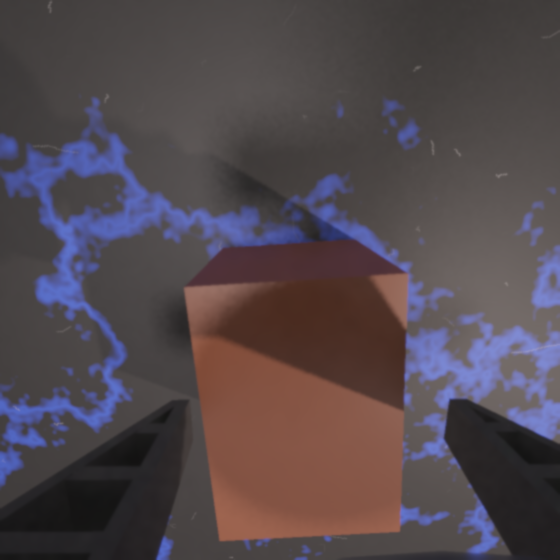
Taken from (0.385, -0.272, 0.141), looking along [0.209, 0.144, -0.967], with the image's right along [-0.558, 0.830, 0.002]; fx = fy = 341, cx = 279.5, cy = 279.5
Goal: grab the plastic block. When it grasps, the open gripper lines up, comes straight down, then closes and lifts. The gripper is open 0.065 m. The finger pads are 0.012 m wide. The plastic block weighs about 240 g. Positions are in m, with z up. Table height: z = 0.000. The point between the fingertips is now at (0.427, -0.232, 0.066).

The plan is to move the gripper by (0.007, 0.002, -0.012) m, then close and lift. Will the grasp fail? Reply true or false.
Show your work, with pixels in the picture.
Open fingertips: (196, 414) and (417, 413)
Their height above the table: 0.054 m
Way in: clear.
The fingers overlap it by 0.006 m from their tips.
Width at the pads: 0.055 m
Once gripped, the pads press on it head-on.
Weight: about 240 g
Center of mass: (297, 367), 0.002 m horizontally from the middle of where it's gripped
The pads can hold that.
Answer: false
